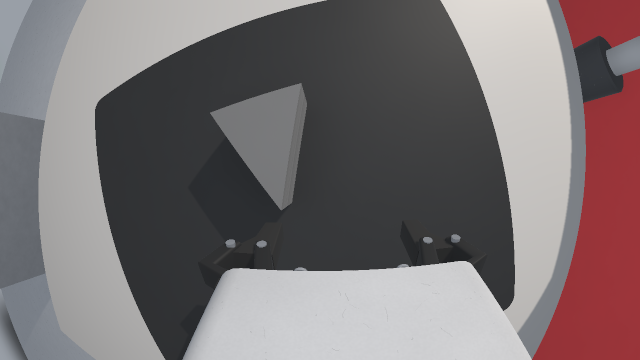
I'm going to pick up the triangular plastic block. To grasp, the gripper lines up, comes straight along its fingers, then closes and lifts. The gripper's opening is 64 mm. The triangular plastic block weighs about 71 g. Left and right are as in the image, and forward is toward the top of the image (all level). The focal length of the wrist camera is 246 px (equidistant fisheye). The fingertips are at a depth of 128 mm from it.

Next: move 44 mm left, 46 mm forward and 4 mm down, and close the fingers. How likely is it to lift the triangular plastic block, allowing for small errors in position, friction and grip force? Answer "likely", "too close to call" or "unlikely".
too close to call

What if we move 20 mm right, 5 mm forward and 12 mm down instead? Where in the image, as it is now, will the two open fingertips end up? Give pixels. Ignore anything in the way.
(321, 218) and (427, 215)

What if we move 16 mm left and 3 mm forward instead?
(253, 224) and (372, 223)
